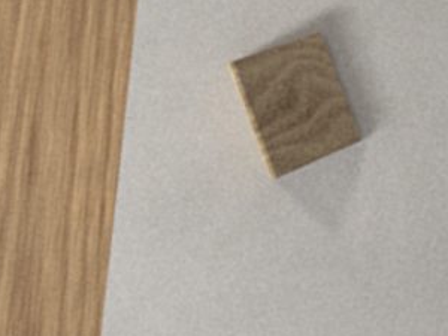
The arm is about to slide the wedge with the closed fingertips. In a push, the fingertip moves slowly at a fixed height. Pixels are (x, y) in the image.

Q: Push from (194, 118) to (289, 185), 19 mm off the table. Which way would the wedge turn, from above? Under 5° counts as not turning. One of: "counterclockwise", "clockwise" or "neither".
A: counterclockwise

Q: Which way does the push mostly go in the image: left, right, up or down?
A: right
